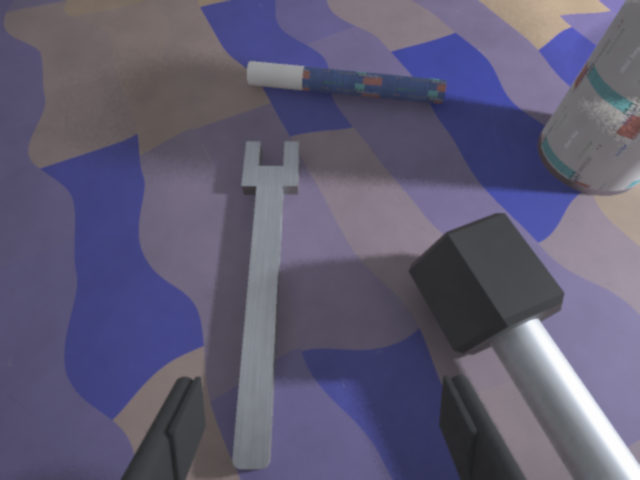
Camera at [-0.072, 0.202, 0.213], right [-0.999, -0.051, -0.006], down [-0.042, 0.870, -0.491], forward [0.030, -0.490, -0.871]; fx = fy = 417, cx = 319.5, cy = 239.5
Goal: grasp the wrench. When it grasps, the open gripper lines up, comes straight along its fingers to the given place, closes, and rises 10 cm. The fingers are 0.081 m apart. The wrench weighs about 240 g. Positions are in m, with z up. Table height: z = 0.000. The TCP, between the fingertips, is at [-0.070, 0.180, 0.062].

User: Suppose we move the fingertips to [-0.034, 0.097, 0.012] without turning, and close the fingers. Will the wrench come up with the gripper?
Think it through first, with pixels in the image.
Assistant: Open fingertips: [188, 251] and [336, 251]
Their height above the table: 0.012 m
Way in: clear.
The fingers overlap it by 0.006 m from their tips.
Width at the pads: 0.015 m
Once gripped, the pads press on it head-on.
Weight: about 240 g
Center of mass: [265, 261]
The pads can hold that.
Answer: Yes.
